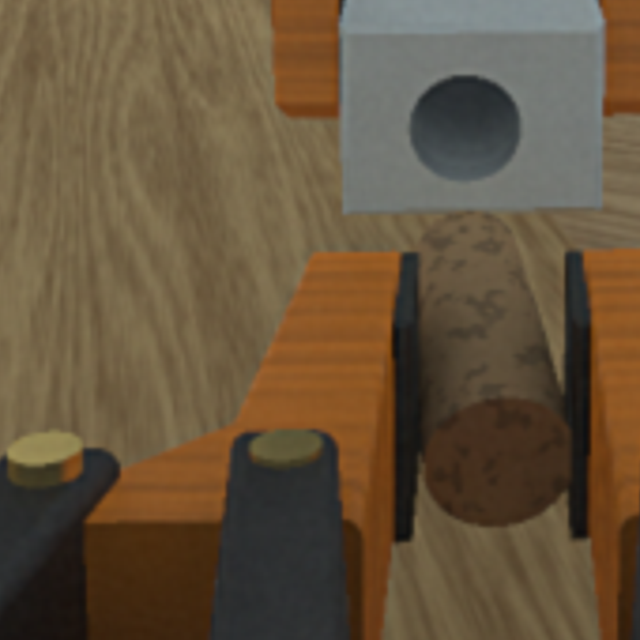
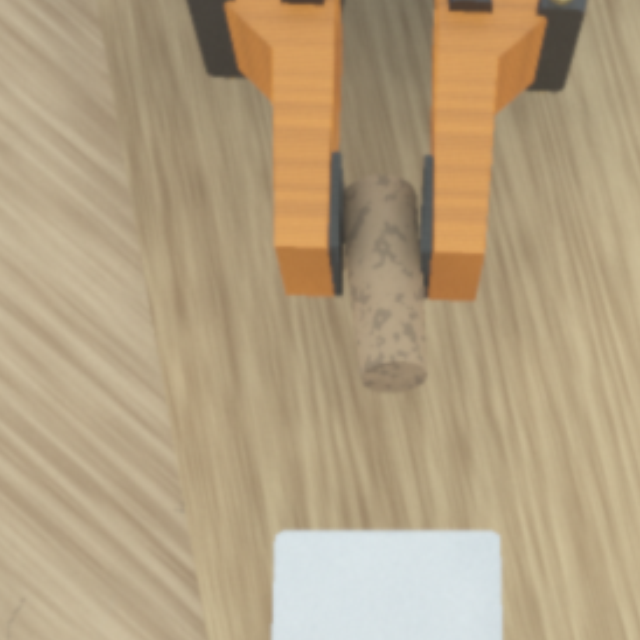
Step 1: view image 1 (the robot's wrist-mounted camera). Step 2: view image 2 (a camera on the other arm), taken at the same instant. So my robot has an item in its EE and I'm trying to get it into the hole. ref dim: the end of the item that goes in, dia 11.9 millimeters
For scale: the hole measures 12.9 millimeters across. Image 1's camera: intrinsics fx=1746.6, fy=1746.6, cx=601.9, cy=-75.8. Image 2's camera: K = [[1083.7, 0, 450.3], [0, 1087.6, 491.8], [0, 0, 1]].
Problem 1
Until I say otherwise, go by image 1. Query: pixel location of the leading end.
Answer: (466, 256)

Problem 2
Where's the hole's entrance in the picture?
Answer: (465, 128)

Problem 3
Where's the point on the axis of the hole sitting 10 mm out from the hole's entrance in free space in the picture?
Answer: (465, 157)

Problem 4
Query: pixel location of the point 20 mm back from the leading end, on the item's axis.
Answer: (485, 369)

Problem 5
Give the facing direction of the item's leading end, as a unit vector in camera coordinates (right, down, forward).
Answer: [-0.16, -0.33, 0.93]

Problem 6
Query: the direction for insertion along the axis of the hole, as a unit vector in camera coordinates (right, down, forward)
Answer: [-0.08, -0.20, 0.98]

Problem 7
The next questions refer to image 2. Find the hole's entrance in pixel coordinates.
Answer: (394, 547)

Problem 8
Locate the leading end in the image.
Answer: (394, 377)

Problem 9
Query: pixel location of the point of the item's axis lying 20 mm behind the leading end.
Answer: (384, 268)

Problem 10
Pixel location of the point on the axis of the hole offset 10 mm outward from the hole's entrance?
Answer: (394, 481)

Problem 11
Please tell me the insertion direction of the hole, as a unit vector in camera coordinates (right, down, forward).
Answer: [0.01, 0.97, -0.25]

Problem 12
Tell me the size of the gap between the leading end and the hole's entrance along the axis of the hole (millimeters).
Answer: 28 mm

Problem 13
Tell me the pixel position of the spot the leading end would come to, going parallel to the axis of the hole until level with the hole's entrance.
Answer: (394, 553)

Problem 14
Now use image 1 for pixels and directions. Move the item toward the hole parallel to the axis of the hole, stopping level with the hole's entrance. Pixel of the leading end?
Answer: (464, 162)

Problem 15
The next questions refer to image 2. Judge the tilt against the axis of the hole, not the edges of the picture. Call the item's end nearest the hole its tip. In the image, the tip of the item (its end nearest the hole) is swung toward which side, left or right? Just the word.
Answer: right

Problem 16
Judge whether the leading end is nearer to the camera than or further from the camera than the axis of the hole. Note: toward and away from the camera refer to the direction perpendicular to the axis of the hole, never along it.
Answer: Further

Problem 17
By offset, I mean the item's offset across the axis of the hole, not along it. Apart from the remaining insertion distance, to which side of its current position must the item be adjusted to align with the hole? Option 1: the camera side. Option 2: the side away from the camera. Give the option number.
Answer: 1

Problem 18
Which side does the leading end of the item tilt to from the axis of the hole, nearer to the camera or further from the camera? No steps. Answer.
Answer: Nearer

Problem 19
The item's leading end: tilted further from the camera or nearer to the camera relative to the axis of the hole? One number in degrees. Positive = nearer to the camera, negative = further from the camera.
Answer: 8

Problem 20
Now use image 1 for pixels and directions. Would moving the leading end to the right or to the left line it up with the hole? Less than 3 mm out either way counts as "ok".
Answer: ok

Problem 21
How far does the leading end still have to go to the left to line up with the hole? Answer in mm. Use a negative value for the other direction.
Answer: 0
